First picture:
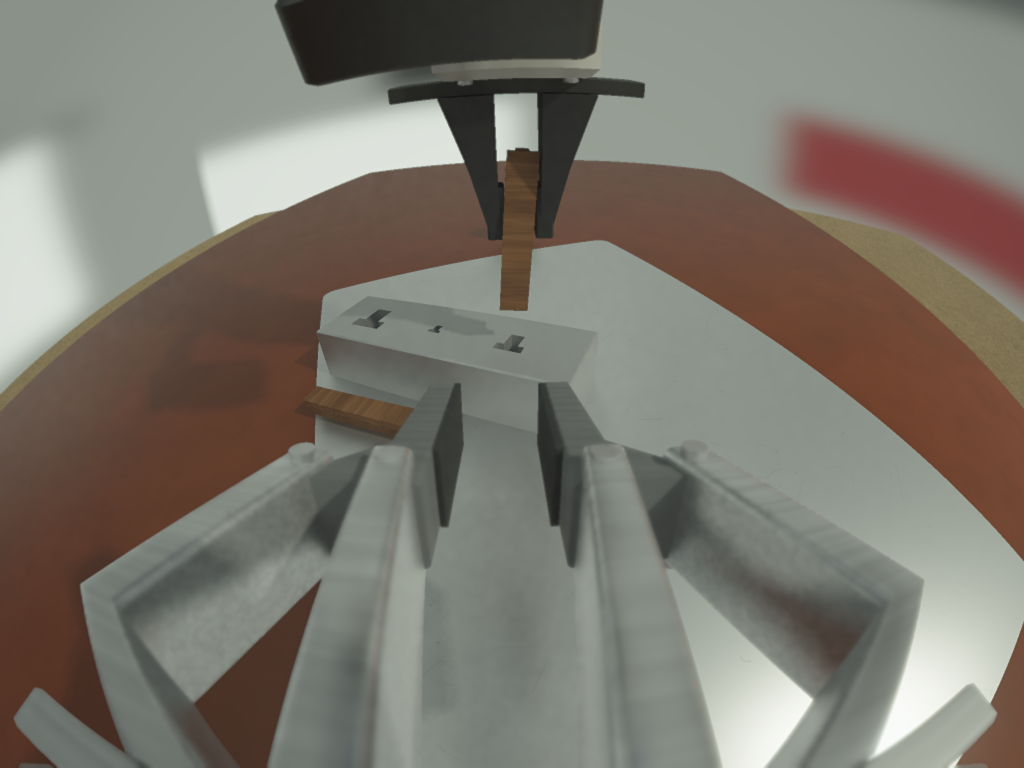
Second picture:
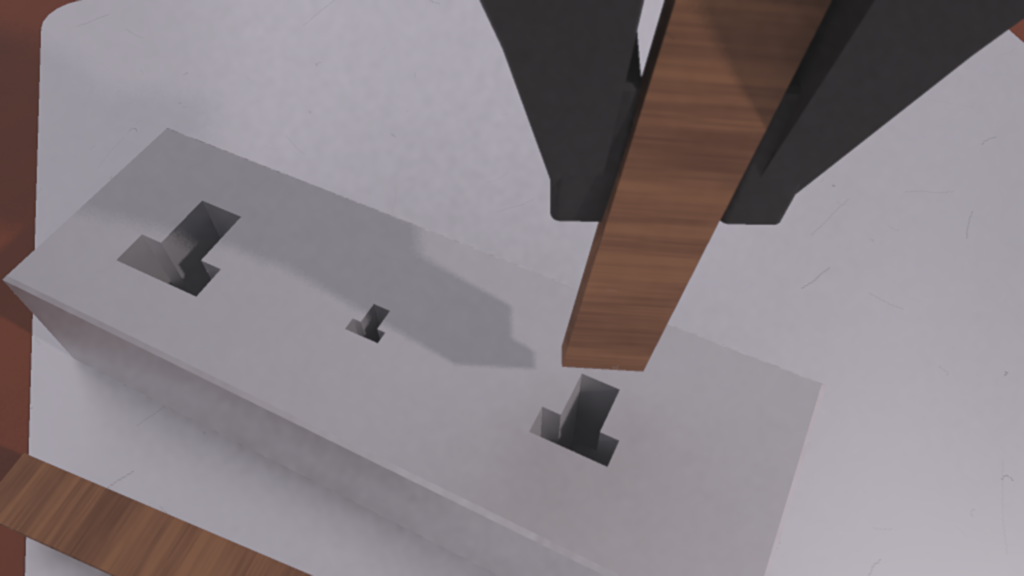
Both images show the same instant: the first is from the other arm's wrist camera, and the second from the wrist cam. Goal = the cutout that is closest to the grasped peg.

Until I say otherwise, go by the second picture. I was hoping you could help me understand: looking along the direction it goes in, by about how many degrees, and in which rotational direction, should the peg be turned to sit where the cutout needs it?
25° clockwise

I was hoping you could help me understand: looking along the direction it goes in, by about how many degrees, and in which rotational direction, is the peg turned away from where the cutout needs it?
25° counterclockwise

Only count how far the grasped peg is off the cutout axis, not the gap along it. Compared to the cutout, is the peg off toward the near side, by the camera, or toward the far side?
Toward the far side, 5 mm.

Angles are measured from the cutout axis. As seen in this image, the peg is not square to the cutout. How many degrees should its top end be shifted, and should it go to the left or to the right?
6 degrees, to the left

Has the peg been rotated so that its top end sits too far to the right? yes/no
yes

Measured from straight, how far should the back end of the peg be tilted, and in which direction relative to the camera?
2°, away from the camera

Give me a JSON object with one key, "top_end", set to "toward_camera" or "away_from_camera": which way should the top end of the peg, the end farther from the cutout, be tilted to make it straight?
{"top_end": "away_from_camera"}

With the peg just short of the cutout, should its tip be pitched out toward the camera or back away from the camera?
Out toward the camera
